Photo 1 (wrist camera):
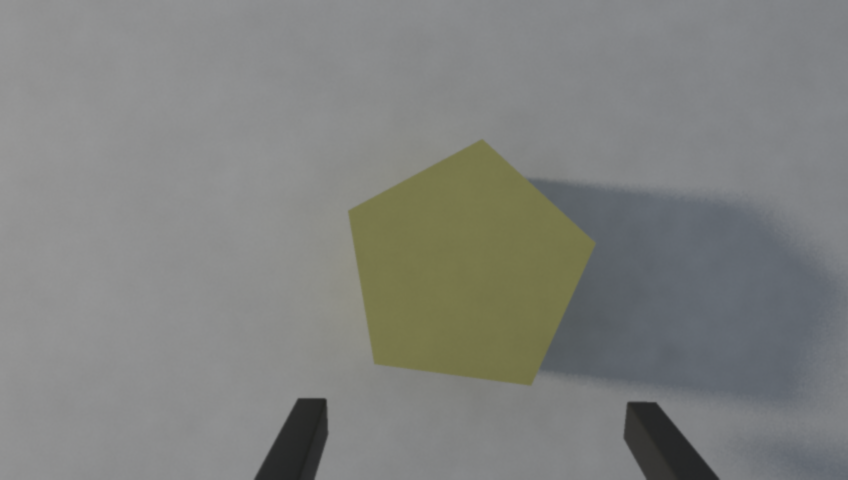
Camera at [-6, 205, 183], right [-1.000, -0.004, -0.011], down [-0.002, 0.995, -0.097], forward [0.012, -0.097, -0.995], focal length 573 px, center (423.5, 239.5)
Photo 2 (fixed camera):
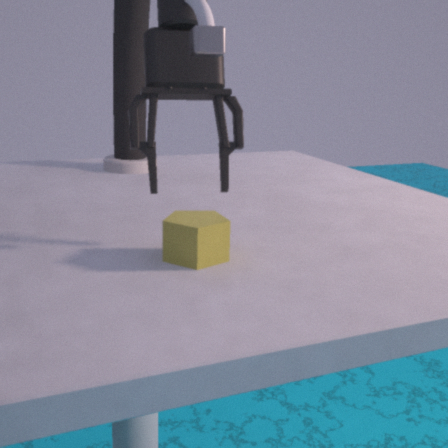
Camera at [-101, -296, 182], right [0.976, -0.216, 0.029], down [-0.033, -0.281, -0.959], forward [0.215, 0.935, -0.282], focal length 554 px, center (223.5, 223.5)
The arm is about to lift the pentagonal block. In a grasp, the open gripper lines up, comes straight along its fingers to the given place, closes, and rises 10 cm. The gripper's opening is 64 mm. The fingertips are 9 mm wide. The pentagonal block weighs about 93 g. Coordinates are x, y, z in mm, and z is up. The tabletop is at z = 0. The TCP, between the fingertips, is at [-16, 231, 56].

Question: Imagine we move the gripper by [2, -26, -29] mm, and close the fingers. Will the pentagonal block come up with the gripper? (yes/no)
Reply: yes
